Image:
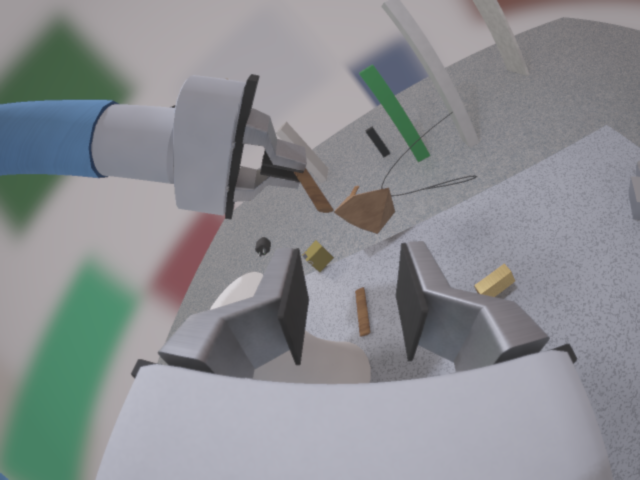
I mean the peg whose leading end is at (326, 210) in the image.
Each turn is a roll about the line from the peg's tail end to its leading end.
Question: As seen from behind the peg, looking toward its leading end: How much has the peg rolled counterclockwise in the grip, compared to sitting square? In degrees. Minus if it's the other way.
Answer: 11
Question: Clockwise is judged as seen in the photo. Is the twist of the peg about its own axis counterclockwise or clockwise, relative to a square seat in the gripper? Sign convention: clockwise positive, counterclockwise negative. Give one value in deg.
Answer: 11
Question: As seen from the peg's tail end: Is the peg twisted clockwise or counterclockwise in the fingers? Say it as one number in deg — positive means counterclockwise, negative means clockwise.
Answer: 11
